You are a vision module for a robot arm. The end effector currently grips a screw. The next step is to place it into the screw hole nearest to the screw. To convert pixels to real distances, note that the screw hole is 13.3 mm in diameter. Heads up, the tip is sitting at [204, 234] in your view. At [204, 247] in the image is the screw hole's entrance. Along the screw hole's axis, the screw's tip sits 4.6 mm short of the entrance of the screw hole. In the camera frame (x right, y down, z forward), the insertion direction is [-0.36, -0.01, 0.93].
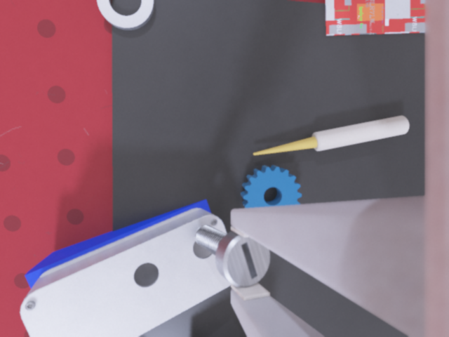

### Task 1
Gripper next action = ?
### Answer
Tilt the screw's rear end 6° left, pivoting on its tip. Shift the screw 1.3 mm right and 8.4 mm down in the image. Then push it straight in.
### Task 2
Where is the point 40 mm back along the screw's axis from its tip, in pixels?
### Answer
[239, 255]
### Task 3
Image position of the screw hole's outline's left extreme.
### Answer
[192, 248]
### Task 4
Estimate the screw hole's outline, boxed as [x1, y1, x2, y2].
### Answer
[192, 235, 214, 258]
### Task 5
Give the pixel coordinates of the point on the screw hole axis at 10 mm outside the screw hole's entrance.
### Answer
[209, 252]
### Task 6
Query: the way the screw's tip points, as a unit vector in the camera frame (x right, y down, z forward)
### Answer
[-0.45, -0.01, 0.89]
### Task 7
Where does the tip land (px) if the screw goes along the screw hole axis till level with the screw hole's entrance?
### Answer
[201, 233]
